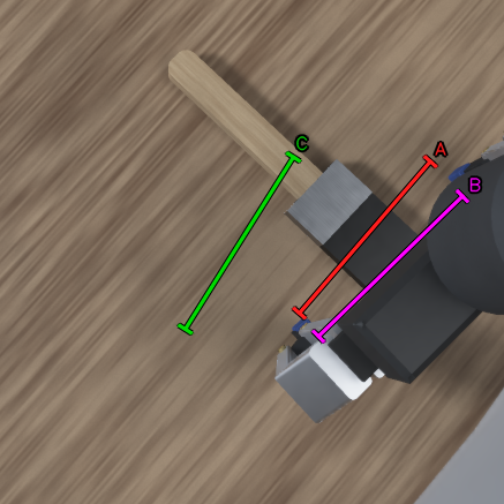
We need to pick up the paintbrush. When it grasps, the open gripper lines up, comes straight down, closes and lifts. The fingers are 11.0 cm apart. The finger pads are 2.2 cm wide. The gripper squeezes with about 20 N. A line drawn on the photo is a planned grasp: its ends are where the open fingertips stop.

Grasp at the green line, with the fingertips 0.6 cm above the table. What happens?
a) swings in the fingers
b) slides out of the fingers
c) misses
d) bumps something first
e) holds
d
